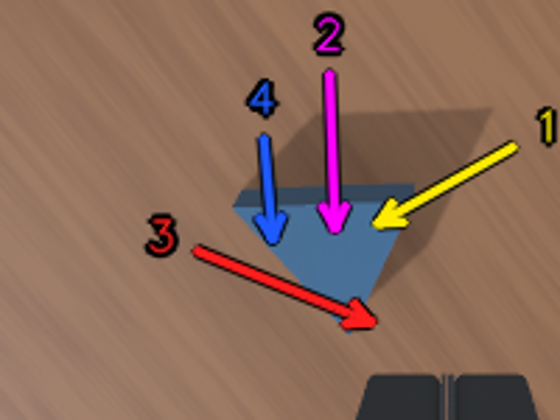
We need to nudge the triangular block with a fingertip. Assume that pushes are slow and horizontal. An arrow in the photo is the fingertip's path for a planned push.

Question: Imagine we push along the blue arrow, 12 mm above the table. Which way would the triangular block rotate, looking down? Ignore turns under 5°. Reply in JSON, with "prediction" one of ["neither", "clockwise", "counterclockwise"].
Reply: {"prediction": "counterclockwise"}
